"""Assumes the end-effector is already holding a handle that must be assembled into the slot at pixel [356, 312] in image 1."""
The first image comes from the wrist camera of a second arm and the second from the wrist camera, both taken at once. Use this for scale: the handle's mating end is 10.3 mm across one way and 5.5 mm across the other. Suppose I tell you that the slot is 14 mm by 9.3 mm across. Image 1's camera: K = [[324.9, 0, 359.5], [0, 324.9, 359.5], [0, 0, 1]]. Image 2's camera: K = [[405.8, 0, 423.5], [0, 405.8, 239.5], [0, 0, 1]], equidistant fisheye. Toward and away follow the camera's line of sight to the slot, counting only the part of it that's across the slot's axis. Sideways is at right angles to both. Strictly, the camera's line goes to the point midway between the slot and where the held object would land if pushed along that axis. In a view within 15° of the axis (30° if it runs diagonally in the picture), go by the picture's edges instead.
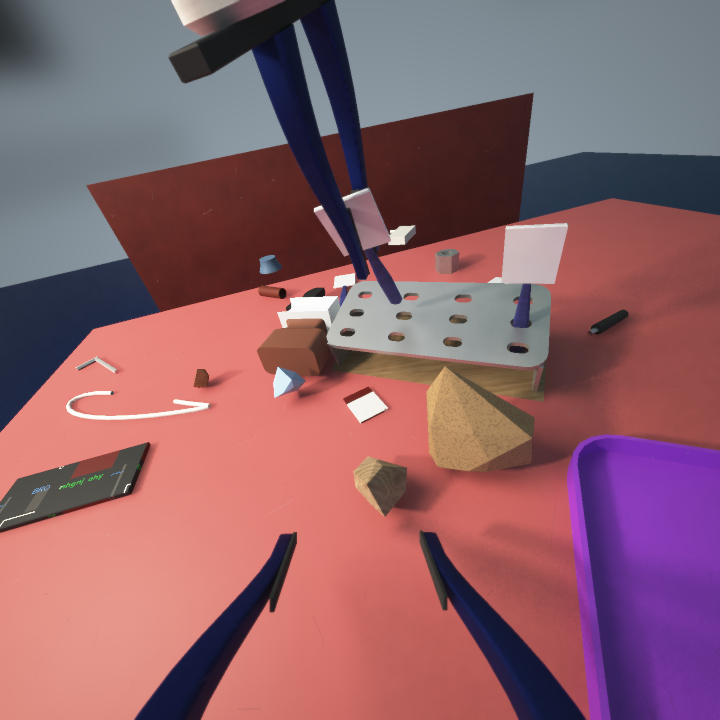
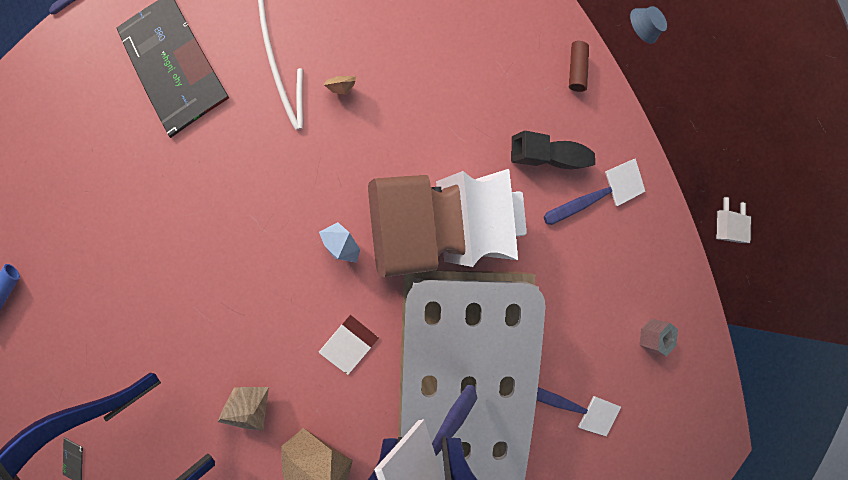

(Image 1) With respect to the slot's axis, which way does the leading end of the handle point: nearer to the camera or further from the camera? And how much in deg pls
17° further
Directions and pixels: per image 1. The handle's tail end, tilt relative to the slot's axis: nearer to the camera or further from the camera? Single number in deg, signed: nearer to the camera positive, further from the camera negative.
17
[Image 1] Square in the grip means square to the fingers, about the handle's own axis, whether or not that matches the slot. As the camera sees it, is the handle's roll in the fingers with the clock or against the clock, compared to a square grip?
against the clock
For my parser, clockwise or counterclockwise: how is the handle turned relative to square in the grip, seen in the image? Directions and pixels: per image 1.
counterclockwise
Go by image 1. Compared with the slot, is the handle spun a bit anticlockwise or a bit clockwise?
anticlockwise
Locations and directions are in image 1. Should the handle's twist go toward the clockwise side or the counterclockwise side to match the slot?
clockwise
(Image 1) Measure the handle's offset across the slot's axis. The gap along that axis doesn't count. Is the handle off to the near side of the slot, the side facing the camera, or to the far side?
near
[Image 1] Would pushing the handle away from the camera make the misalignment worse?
No
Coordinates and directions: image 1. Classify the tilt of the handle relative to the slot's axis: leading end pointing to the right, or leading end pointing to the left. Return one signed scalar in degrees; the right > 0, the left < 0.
9
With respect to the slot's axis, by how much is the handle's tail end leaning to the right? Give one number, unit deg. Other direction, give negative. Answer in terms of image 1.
-9
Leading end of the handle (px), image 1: (397, 302)
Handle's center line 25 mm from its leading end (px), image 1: (388, 286)
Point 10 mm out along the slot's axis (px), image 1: (353, 304)
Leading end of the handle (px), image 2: (472, 390)
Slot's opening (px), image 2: (473, 314)
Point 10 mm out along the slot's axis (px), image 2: (475, 318)
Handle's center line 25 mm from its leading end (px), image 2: (461, 408)
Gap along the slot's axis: 14.7 mm
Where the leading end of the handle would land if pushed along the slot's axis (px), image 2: (469, 382)
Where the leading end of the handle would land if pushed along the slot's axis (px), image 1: (400, 315)
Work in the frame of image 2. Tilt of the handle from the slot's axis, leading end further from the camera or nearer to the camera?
Further
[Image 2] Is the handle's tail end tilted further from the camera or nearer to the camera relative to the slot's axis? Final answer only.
Nearer
